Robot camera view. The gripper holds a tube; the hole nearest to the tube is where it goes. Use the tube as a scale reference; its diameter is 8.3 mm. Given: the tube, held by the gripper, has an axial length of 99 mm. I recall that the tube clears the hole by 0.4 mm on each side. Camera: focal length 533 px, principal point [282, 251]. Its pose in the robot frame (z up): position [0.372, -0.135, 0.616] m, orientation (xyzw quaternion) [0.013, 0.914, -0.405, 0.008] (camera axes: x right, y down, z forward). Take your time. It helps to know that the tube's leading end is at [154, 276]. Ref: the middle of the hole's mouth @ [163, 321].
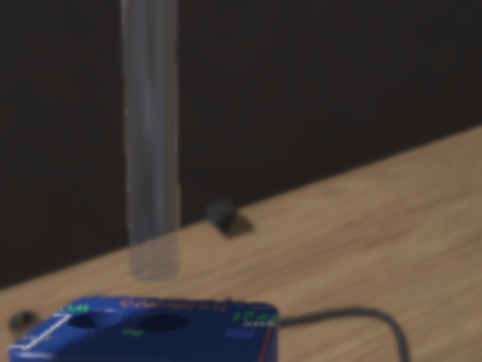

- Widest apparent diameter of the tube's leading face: 44 px
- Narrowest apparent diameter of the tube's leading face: 11 px
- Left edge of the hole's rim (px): [136, 323]
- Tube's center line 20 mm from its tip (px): [152, 160]
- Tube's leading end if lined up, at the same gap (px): [161, 277]
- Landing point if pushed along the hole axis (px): [157, 319]

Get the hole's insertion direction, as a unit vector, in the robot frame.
[0.04, 0.47, -0.88]

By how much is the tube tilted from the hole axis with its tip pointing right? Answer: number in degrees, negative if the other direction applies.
-1

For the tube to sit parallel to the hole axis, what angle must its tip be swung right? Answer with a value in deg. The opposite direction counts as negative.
1

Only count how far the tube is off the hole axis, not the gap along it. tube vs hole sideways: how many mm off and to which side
1 mm, left

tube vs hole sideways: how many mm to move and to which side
1 mm, right

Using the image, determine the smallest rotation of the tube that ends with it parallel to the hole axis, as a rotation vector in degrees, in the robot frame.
[-1, 1, 1]

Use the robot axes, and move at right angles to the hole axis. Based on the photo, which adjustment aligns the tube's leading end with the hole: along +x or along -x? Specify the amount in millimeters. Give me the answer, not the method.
1 mm -x

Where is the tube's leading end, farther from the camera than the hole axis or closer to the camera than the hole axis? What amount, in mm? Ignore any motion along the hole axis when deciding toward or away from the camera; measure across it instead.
1 mm farther
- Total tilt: 2°
